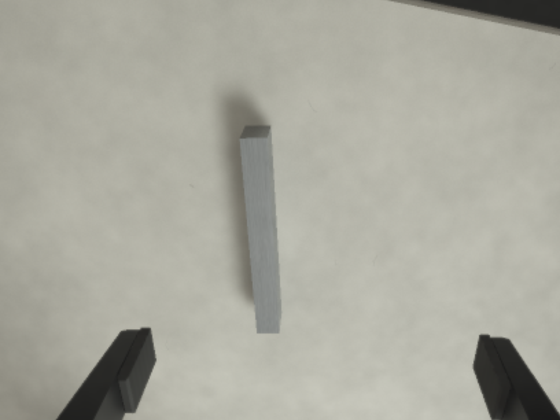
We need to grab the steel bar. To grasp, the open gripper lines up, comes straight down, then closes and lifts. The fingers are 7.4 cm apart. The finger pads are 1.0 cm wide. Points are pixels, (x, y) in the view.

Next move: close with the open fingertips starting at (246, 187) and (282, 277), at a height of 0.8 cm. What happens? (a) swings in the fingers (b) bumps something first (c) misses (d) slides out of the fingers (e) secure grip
b
